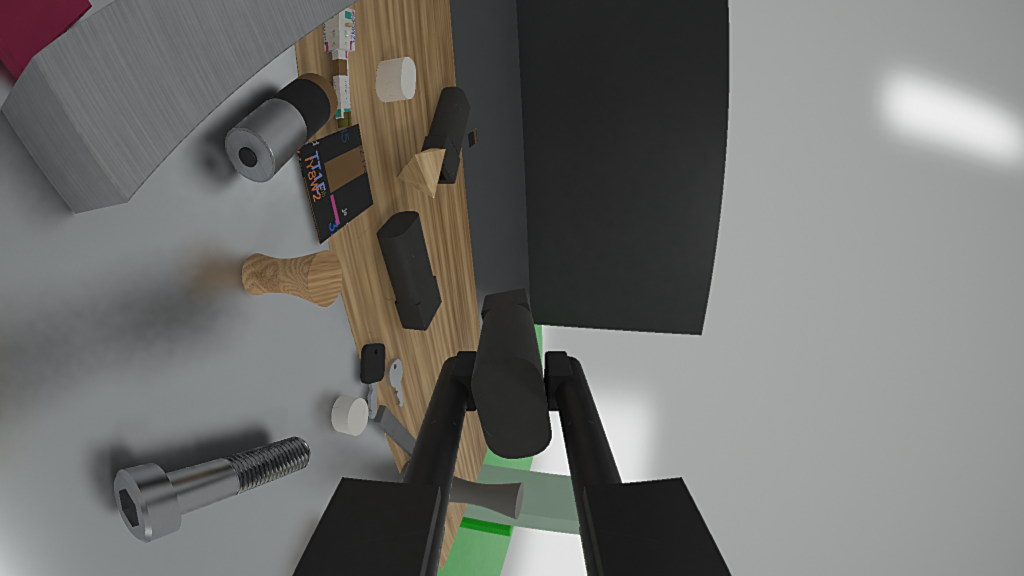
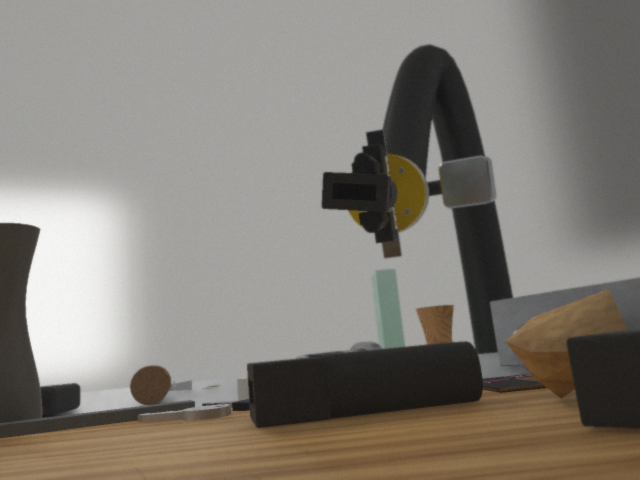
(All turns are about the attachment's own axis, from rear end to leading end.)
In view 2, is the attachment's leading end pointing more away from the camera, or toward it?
Toward

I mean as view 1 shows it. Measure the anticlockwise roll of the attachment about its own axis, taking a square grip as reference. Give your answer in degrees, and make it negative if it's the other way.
+11

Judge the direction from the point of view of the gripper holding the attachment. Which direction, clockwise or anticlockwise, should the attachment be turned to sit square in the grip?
Clockwise
